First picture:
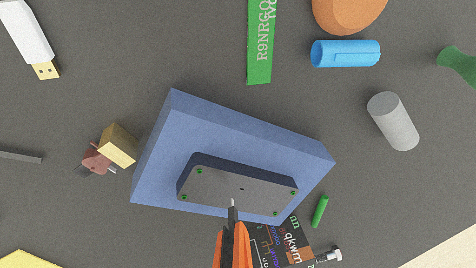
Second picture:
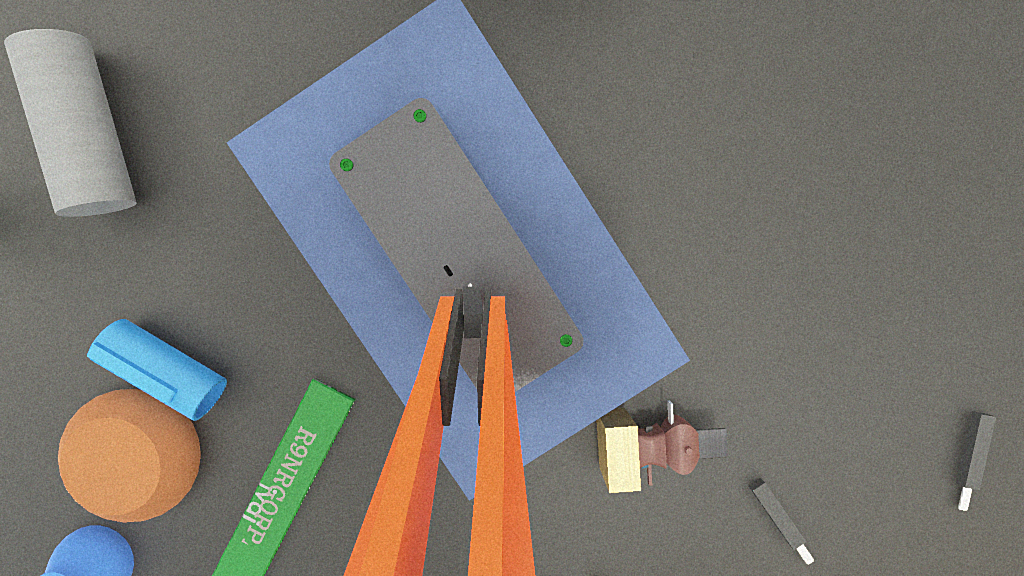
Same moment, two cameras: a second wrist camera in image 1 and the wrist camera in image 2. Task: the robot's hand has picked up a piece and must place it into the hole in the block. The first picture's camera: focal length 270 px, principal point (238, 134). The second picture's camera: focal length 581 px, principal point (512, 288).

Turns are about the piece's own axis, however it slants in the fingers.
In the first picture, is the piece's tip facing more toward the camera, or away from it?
away
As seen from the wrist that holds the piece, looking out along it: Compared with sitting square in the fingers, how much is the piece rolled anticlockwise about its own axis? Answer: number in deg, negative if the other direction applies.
0
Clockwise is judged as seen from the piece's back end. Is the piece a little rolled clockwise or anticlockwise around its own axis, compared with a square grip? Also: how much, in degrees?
0°
